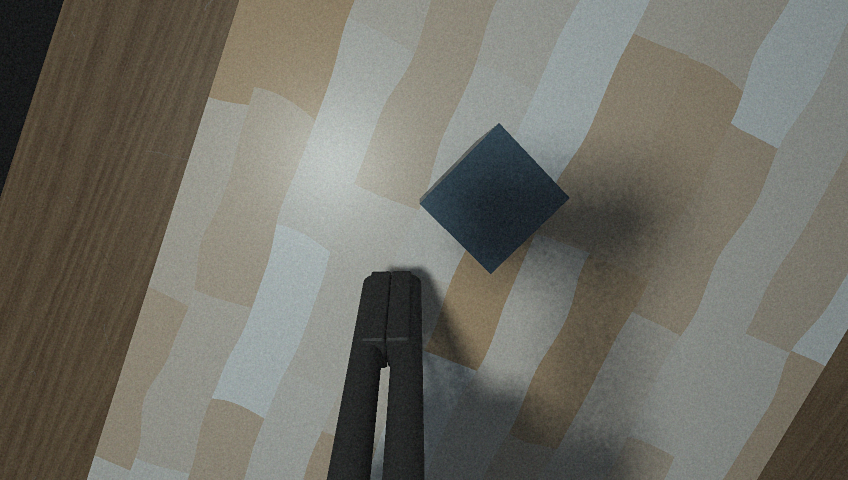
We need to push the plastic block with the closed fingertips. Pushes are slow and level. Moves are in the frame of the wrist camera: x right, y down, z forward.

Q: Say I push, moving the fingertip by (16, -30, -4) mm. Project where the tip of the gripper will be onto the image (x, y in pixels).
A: (438, 196)

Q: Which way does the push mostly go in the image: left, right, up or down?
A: up

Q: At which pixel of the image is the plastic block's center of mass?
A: (482, 198)

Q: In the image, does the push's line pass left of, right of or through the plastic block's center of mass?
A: Left of it

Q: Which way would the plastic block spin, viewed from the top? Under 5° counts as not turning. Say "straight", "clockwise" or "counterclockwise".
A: clockwise

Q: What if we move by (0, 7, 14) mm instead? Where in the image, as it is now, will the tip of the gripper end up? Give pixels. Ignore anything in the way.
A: (395, 299)

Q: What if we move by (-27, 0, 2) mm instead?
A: (316, 283)
